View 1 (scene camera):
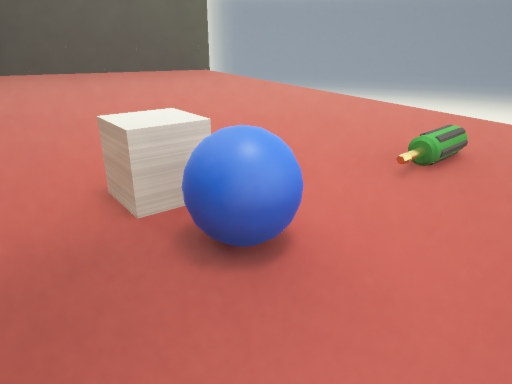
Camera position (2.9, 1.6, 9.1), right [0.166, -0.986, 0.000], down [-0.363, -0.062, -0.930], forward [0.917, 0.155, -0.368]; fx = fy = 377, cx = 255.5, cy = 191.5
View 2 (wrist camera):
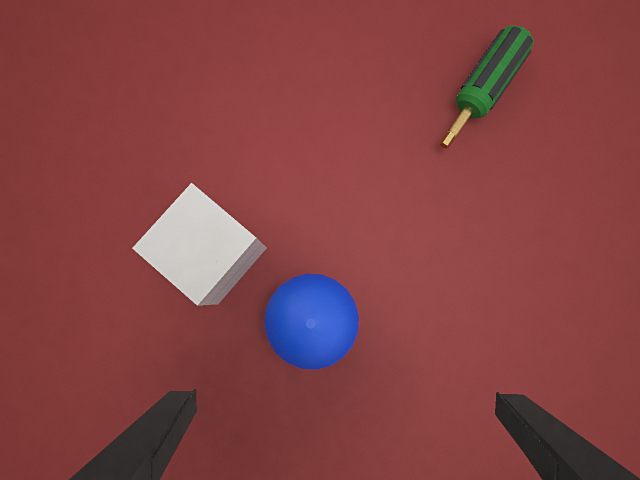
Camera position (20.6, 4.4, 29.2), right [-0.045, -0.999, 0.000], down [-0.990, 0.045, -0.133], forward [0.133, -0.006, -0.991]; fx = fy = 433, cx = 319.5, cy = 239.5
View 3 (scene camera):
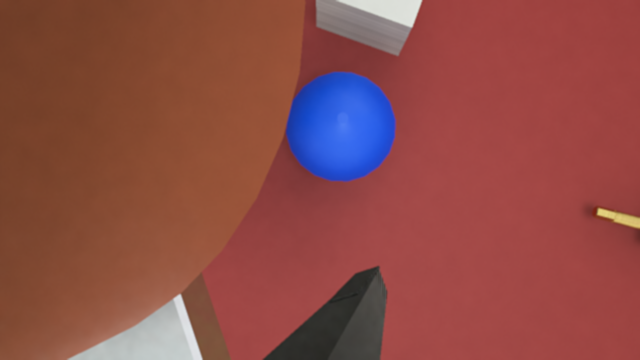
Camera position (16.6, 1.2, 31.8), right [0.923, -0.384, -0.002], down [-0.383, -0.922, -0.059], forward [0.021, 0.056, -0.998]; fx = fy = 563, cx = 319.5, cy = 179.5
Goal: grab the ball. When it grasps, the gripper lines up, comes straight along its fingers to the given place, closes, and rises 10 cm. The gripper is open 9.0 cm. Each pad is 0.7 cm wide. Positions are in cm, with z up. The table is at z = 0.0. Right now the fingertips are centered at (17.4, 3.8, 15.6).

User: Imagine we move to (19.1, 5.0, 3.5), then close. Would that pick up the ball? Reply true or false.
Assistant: true

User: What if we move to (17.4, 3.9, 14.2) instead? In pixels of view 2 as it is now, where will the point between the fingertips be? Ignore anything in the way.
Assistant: (339, 391)
